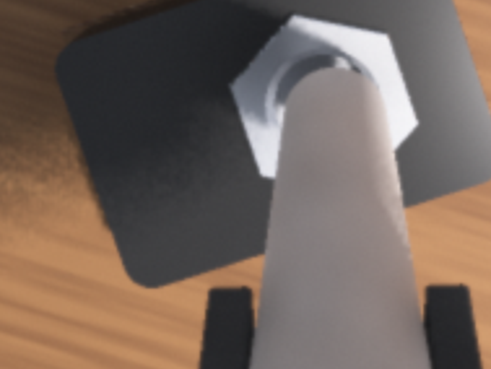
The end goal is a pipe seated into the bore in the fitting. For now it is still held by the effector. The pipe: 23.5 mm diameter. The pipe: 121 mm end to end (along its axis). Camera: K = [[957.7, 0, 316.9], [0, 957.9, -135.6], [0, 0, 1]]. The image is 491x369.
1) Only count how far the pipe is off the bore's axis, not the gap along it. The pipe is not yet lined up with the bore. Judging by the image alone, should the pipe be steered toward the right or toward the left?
Toward the left
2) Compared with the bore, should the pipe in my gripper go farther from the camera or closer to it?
It should go farther from the camera.
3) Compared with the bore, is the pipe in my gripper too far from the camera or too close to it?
It's too close to the camera.
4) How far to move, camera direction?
1.1 mm away from the camera.
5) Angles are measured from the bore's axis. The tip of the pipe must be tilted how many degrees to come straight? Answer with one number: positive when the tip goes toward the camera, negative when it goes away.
-2°
